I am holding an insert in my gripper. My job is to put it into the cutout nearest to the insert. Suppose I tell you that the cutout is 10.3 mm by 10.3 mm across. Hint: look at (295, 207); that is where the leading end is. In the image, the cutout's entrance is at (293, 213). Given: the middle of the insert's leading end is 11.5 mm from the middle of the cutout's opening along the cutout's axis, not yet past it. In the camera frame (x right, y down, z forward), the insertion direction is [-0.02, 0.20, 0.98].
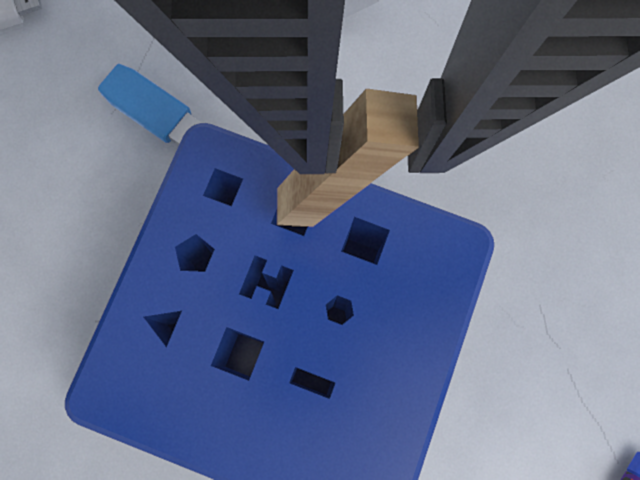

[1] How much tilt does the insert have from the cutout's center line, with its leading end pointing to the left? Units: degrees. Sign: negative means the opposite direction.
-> +17
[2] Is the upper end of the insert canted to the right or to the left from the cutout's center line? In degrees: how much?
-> Right, 17°
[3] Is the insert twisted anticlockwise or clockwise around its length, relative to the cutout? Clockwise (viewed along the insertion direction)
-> Anticlockwise
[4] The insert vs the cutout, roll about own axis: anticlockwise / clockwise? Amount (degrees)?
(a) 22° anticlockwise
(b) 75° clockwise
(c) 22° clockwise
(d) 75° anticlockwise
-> a
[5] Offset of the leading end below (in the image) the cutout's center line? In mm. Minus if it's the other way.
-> +1.2
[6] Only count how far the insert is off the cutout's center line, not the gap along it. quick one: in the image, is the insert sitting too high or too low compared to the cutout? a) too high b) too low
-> b
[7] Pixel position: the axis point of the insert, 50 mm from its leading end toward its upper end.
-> (364, 143)
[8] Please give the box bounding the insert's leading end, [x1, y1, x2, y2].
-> [277, 188, 312, 226]
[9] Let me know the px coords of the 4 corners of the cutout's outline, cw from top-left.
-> (283, 191), (317, 203), (304, 236), (270, 223)
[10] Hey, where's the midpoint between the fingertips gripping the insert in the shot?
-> (371, 154)
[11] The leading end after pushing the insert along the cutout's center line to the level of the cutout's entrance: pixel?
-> (295, 217)
